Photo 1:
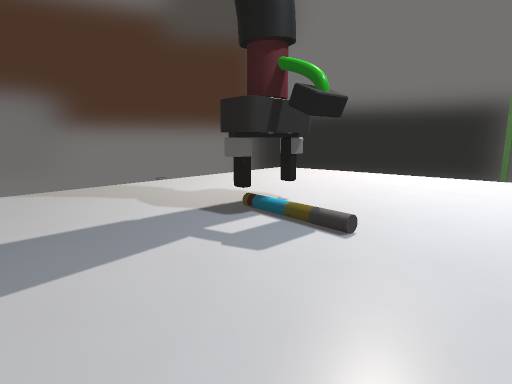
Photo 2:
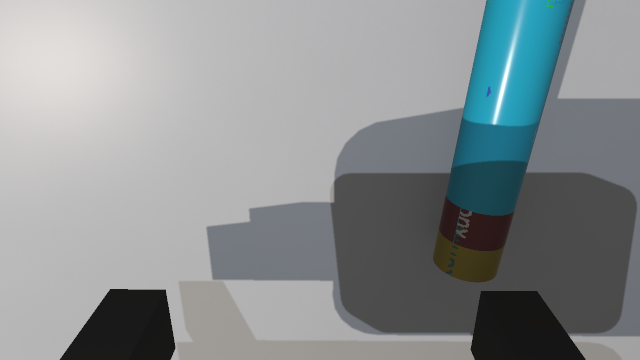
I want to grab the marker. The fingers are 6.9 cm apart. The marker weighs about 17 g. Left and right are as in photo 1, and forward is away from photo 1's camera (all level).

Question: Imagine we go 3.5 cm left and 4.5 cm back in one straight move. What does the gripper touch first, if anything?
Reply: Nothing
